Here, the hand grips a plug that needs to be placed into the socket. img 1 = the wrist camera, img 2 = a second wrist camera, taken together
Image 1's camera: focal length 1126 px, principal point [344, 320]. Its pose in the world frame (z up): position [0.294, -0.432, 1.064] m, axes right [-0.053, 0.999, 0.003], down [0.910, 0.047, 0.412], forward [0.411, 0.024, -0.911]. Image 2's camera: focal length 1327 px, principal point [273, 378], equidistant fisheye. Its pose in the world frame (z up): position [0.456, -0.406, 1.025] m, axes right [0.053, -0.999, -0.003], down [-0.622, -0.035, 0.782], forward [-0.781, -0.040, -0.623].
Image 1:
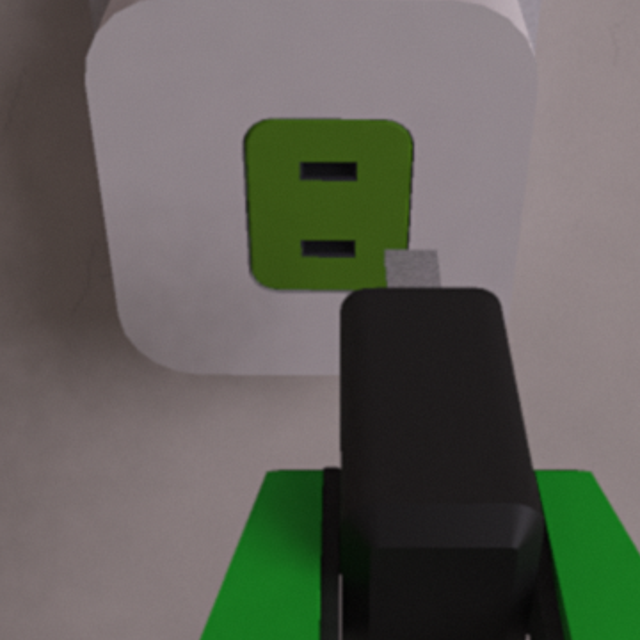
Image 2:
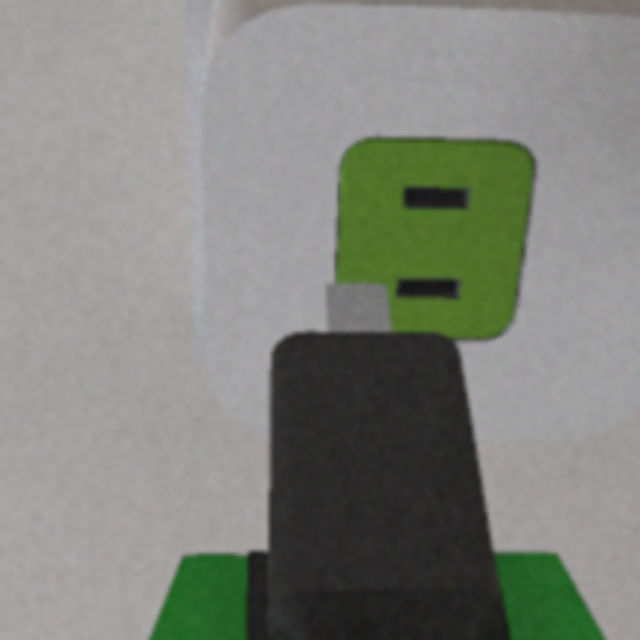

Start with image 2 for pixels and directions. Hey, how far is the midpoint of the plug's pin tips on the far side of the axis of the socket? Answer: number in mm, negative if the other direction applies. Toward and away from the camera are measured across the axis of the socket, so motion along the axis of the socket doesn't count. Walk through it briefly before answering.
Image 2: tip at [353, 337], socket at [432, 244]
Image 1: tip at [408, 294], socket at [328, 211]
Let g be the gap along the axis, d the offset away from image 2's camera, and s the offset to the right in image 2
s ≈ -10.2 mm
In image 2 it looks 8.2 mm out along the axis: 0.54 g + 0.84 d + 0.05 s = 8.2
In image 1 it looks 10.3 mm out along the axis: 0.54 g - 0.83 d + 0.16 s = 10.3
Solving: g = 19.1 mm, d = -1.9 mm
Answer: -1.9

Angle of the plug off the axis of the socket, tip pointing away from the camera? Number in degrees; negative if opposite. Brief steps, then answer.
If it were straight, the plug would be seen about 36° from end-on
It's seen about 37° from end-on
Its back end leans 37 - 36 = 1° farther from the camera, so its tip points closer to the camera
Answer: -1

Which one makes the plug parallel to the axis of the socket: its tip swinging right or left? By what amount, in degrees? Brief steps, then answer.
Tip at [353, 337]
30 mm back along its center line: [367, 538]
If it were straight, that would be at [369, 536]
The difference has a component of 2.3 px left
At about 11.21 px/mm, that's 2.3 / 11.21 = 0.2 mm
Its back end leans asin(0.2 / 30) = 0° that way
Answer: 0°

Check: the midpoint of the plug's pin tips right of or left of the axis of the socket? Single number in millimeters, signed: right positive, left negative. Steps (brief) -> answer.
Tip at [353, 337], socket at [432, 244]
Gap along the axis ≈ 19.2 mm
Pushed straight in, it lands at [345, 241]
Its miss has a component of 85.9 px left
Scale that way ≈ 8.43 px/mm
Offset = 85.9 / 8.43 = 10.2 mm
Answer: -10.2

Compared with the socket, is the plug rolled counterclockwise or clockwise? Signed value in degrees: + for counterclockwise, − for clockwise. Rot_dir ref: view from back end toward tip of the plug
+1

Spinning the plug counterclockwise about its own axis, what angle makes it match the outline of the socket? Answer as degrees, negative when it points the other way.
-1

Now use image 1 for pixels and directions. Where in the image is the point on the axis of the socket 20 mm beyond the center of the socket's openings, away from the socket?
[326, 296]

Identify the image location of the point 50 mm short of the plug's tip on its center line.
[436, 619]

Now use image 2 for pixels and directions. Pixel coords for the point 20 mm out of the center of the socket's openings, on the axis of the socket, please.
[450, 344]

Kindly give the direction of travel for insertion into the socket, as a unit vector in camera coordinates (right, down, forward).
[0.00, -0.61, 0.79]

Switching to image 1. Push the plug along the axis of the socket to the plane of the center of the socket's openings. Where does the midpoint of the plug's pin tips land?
[402, 212]

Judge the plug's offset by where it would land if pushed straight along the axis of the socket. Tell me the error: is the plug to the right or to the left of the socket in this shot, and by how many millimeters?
To the right, 10.4 millimeters

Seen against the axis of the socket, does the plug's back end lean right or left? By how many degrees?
0°
